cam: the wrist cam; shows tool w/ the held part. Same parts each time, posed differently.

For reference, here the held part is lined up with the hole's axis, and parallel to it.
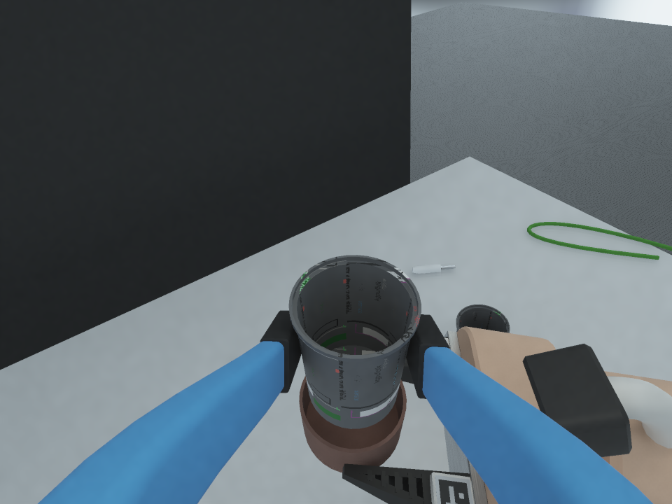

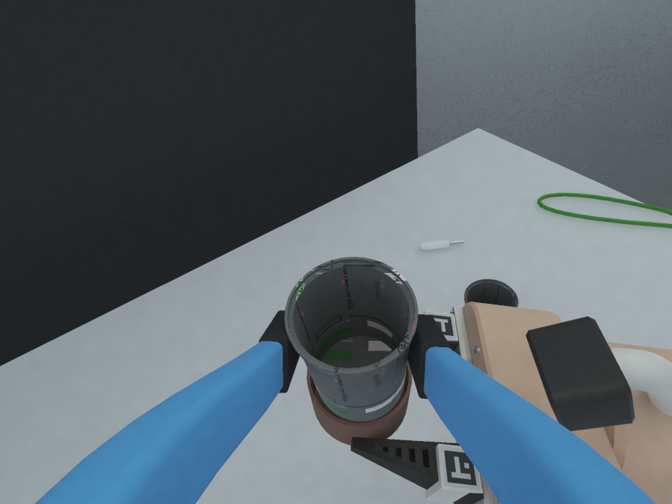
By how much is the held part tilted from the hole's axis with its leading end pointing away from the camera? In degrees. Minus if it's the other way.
4
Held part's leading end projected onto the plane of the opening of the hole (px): [360, 382]

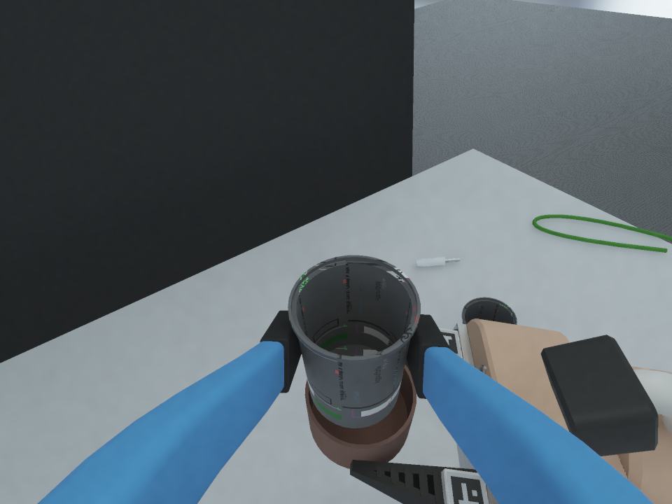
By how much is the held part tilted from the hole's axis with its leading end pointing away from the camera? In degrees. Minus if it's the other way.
0
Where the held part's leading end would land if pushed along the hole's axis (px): [354, 386]

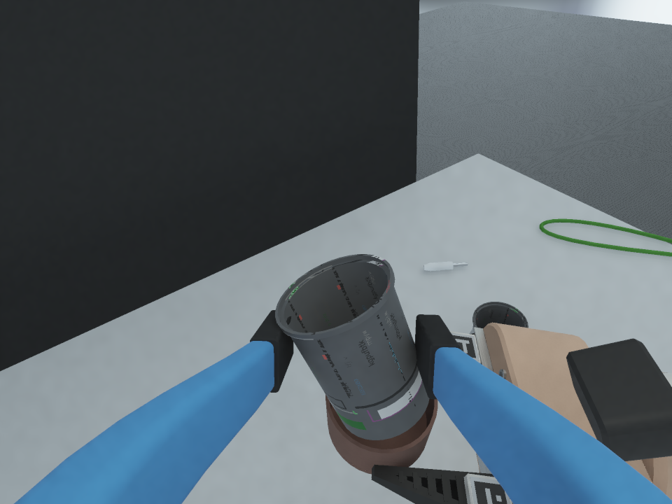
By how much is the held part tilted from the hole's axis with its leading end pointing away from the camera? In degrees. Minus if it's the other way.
-11
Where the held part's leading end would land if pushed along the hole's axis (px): [381, 405]

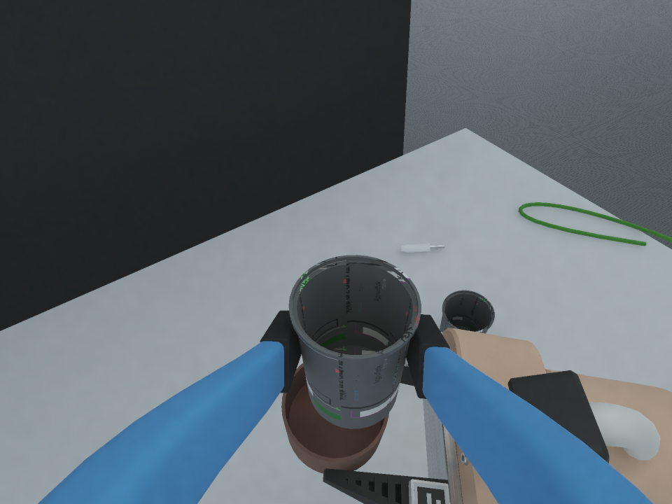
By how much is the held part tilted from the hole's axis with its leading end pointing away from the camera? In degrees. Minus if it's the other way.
-6
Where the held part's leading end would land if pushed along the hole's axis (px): [351, 393]

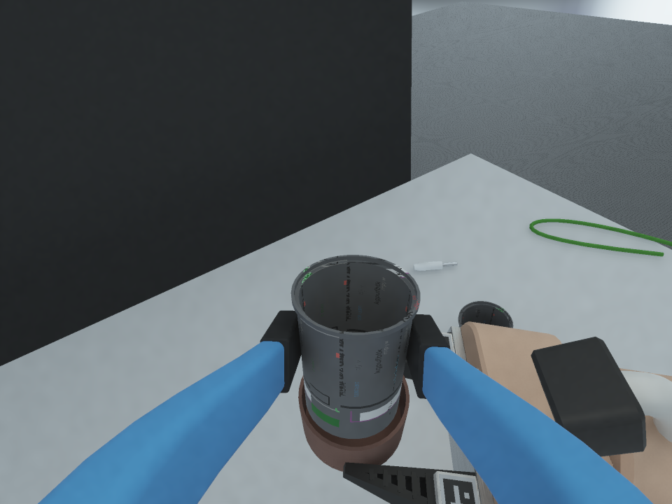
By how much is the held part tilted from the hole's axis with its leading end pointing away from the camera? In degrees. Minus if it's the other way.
-11
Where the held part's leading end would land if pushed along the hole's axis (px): [351, 402]
